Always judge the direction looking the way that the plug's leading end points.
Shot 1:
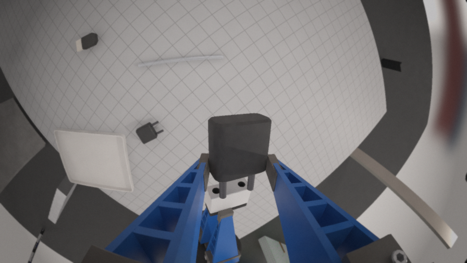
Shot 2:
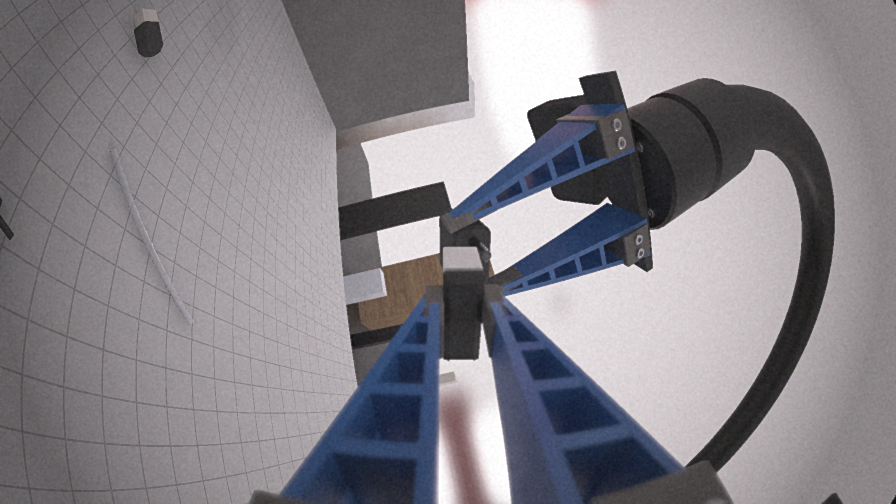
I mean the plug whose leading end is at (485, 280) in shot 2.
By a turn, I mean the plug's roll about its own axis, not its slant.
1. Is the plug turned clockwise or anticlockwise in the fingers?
Anticlockwise
